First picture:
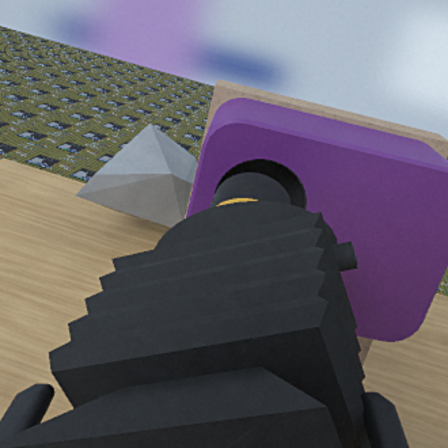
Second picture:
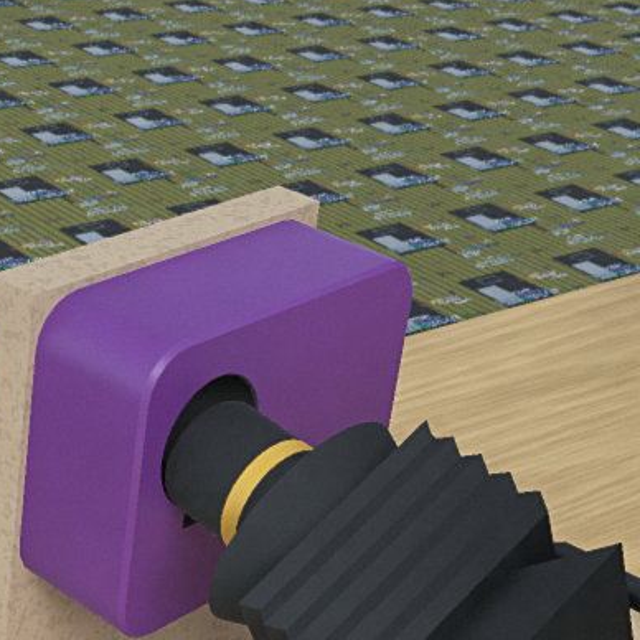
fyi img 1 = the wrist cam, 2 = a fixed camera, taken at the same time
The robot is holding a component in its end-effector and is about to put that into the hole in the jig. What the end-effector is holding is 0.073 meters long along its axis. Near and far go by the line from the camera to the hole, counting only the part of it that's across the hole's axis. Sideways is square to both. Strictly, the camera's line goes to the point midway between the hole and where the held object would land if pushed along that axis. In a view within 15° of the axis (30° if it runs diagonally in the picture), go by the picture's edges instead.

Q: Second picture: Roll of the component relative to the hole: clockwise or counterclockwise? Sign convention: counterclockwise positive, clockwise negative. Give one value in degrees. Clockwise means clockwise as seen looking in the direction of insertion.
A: 32.2
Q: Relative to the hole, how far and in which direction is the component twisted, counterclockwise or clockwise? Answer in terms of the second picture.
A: It's twisted 32.2° counterclockwise.
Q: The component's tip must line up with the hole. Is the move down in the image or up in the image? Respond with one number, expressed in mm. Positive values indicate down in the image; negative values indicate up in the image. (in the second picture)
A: -2.0
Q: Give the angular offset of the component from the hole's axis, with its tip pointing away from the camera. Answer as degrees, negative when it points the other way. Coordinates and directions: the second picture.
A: 1.1
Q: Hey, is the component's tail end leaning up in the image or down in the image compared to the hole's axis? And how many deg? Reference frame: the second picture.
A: down, 6.7 degrees
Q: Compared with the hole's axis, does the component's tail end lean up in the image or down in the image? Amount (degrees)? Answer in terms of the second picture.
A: down, 6.7 degrees
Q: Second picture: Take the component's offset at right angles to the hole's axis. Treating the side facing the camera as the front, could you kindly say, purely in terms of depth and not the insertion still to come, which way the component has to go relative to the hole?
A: Toward the back
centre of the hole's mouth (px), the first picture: [260, 202]
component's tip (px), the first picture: [252, 206]
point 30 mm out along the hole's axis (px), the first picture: [260, 264]
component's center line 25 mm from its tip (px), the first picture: [240, 262]
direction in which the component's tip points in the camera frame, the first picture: [0.10, -0.33, 0.94]
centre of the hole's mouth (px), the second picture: [210, 441]
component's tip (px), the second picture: [208, 452]
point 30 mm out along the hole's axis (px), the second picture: [342, 511]
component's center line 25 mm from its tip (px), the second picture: [307, 525]
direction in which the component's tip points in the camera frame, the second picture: [-0.58, -0.42, 0.70]
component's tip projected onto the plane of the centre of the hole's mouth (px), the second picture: [202, 449]
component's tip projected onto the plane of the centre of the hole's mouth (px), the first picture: [252, 204]
